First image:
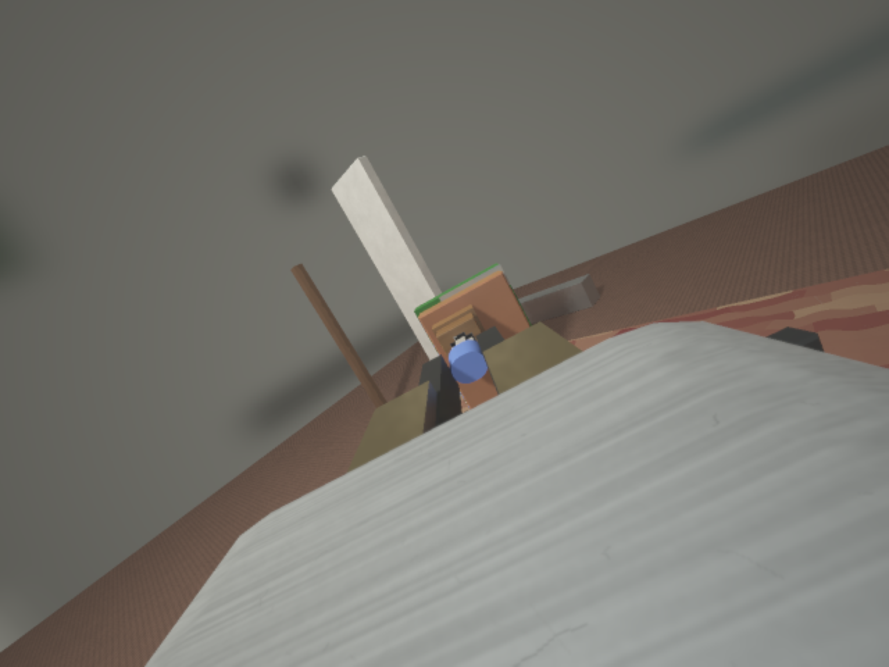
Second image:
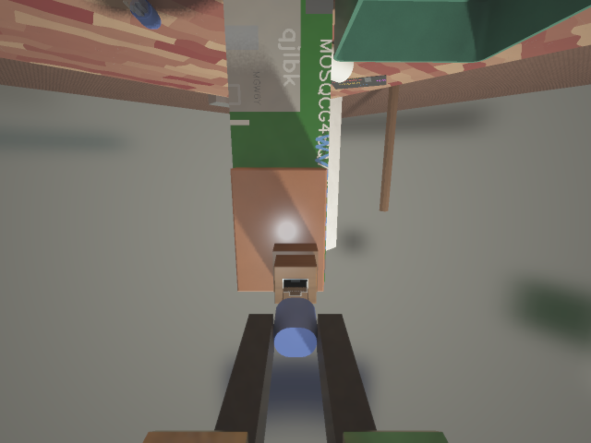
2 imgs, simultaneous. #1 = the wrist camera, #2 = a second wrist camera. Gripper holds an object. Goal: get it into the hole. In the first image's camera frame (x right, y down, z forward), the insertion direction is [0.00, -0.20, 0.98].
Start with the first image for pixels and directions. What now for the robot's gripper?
It's lined up and straight, so slide it straight in.
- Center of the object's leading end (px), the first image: (465,348)
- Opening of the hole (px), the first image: (464,344)
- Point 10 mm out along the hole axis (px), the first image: (465,349)
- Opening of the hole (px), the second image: (295,285)
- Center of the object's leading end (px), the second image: (295,293)
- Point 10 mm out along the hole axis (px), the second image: (295,295)
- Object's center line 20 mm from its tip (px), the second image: (295,318)
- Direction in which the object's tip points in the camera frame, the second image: [0.00, -0.24, 0.97]
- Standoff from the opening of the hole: 7.6 mm
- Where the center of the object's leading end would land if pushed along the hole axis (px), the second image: (295,285)
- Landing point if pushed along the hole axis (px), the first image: (464,344)
